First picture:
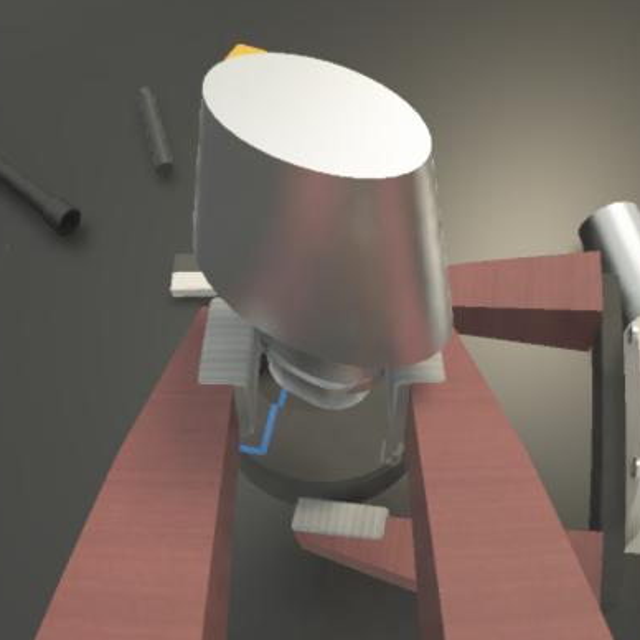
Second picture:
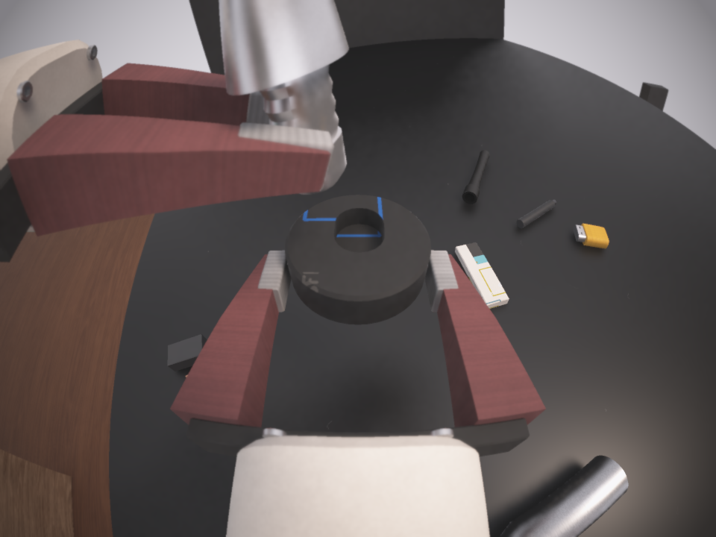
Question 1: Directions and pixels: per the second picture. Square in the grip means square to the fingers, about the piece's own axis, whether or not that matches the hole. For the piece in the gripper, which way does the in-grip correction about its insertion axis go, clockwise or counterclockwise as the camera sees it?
counterclockwise
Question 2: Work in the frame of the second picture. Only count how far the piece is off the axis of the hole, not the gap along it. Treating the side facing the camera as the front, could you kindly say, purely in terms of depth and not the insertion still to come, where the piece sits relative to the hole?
In front of it
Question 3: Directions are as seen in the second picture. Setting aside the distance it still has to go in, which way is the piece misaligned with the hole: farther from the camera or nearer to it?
Nearer
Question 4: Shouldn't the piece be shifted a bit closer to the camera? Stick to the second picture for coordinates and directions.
No
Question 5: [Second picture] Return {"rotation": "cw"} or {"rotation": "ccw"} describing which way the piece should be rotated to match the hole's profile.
{"rotation": "ccw"}
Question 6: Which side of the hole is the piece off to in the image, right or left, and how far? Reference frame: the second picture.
Left, 13 mm
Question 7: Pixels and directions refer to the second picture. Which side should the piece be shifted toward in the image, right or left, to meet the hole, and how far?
Right, 13 mm
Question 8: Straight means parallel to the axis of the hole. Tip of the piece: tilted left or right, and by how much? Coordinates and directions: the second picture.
Right by 6°
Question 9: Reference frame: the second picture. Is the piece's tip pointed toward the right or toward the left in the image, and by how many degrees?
Toward the right, 6°
